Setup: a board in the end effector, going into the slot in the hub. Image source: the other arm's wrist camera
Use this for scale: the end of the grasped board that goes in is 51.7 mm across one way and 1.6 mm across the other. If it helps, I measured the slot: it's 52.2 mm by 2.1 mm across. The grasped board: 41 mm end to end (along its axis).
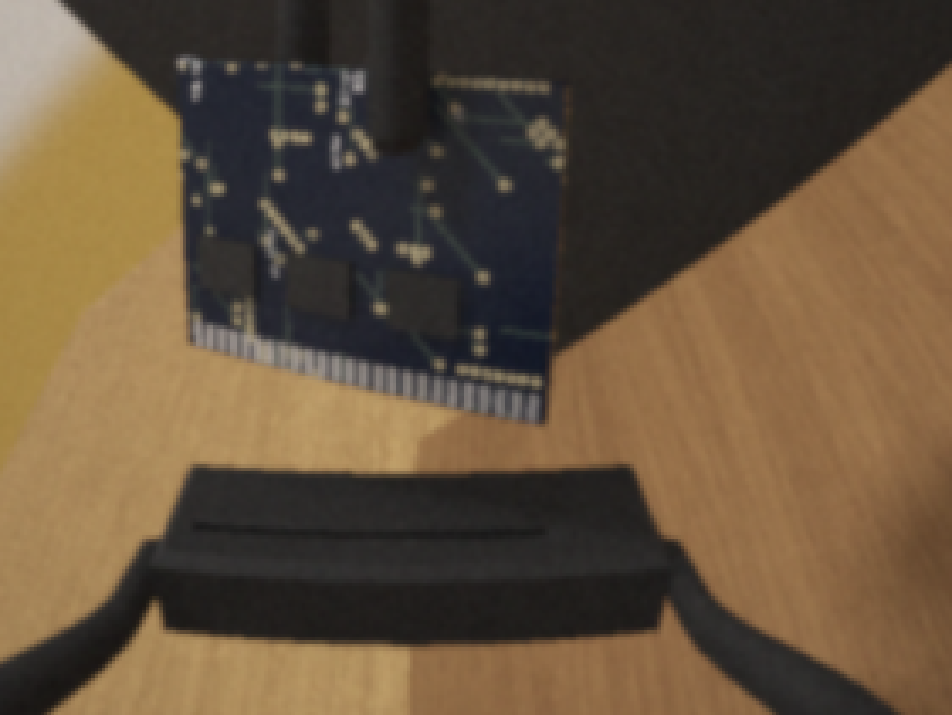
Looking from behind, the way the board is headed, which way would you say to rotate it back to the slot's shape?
Counterclockwise.
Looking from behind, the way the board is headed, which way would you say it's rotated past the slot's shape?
Clockwise.
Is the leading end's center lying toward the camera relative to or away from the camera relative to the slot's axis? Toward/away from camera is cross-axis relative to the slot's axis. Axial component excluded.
toward
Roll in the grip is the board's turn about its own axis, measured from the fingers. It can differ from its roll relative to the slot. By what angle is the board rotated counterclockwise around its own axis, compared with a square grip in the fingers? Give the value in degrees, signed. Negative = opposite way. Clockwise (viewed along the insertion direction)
28
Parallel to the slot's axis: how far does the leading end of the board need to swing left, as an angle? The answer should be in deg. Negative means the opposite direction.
-1
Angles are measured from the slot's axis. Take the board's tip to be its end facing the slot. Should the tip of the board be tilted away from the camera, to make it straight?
Yes
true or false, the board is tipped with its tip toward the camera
true
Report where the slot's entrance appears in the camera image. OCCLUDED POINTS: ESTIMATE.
(369, 533)
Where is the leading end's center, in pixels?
(351, 384)
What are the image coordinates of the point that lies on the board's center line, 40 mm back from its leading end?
(352, 74)
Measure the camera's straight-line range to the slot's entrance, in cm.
12.7 cm
